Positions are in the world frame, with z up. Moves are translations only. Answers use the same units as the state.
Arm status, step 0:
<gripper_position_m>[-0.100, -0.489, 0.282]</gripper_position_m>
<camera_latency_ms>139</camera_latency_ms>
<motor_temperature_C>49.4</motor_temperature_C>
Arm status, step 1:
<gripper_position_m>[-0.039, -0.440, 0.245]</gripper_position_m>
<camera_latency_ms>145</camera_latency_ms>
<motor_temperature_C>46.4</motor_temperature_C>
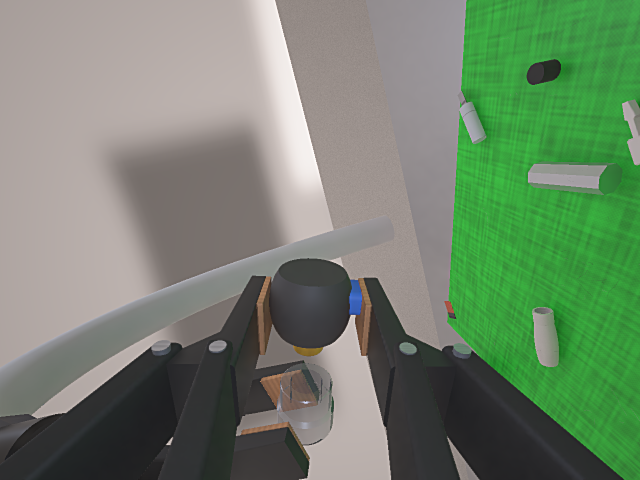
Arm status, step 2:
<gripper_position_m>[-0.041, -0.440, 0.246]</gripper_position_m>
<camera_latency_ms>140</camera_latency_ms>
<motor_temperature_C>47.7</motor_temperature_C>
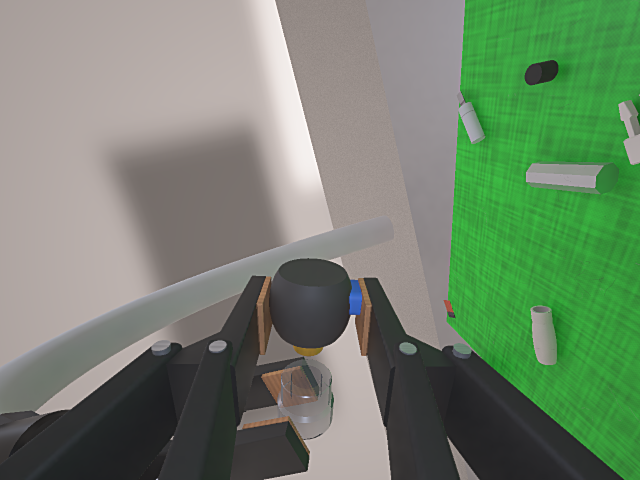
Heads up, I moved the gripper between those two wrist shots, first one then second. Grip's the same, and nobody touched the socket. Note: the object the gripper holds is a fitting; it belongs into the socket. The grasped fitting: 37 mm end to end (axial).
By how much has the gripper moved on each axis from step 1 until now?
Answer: [-0.002, 0.000, 0.001]
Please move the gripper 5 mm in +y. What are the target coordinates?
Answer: [-0.041, -0.435, 0.246]
